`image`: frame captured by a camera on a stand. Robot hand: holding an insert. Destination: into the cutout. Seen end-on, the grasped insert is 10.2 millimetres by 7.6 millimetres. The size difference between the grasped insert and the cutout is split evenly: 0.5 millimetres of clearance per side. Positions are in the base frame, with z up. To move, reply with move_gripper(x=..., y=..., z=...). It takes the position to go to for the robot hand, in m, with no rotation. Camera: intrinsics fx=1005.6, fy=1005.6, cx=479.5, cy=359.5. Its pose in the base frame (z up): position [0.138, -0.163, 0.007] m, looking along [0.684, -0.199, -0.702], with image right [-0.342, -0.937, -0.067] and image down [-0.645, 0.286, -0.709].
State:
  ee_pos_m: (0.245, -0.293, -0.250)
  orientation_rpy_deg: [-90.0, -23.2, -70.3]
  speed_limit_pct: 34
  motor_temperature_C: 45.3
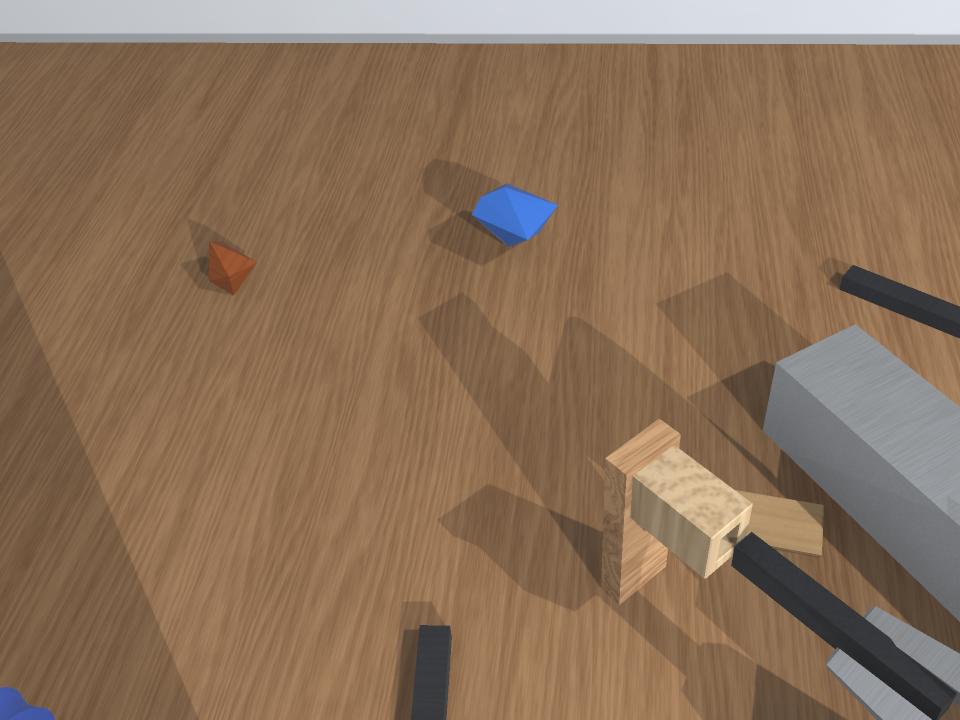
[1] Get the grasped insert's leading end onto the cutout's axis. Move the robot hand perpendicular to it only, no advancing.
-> move_gripper(x=0.243, y=-0.287, z=-0.241)

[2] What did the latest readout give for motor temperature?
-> 45.3 C
